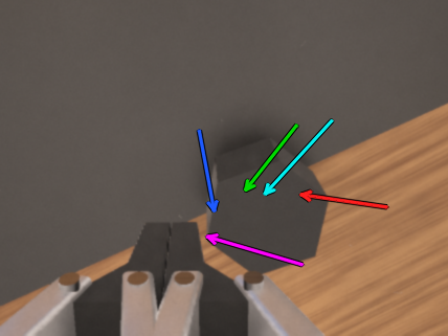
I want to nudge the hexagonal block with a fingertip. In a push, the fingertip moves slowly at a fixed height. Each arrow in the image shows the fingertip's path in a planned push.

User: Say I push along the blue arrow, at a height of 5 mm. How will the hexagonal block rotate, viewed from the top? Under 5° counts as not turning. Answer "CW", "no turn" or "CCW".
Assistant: CCW
